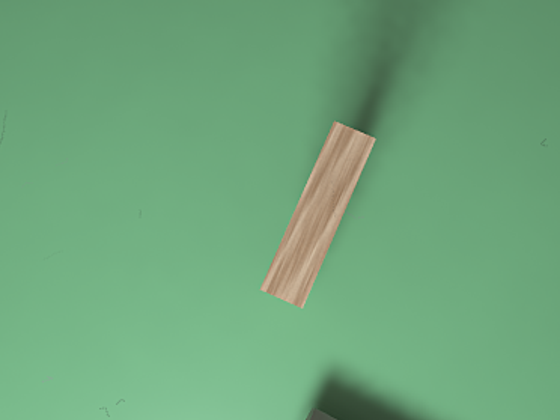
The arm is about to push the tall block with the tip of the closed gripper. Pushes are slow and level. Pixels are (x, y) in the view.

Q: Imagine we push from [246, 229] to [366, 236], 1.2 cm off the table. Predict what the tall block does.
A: It slides, and turns counterclockwise by about 80° (seen from above).
